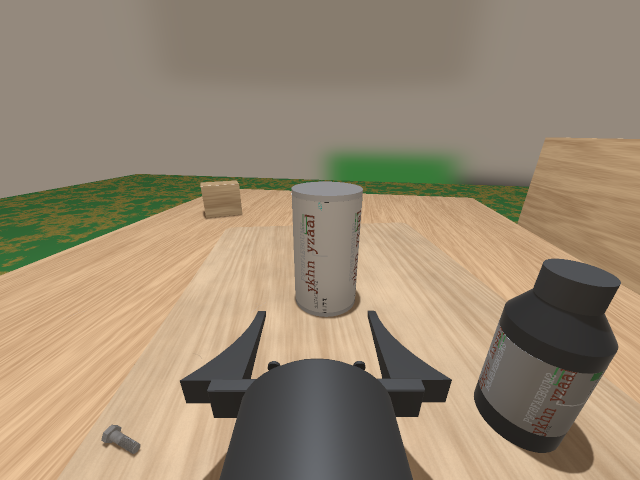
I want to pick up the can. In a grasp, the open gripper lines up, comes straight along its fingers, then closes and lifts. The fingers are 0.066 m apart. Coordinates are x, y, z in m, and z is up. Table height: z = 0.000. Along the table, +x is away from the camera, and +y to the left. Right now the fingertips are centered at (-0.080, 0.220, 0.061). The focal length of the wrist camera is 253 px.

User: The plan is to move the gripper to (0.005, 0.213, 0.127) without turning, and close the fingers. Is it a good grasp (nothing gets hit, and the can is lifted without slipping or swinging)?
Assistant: No

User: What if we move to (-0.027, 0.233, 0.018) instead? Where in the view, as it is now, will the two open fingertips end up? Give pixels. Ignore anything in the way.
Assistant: (267, 312) and (339, 312)

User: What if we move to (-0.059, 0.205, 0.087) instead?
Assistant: (291, 262) and (387, 262)

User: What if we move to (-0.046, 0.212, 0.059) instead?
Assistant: (285, 286) and (370, 286)

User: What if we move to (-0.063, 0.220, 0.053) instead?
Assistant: (271, 305) and (362, 305)
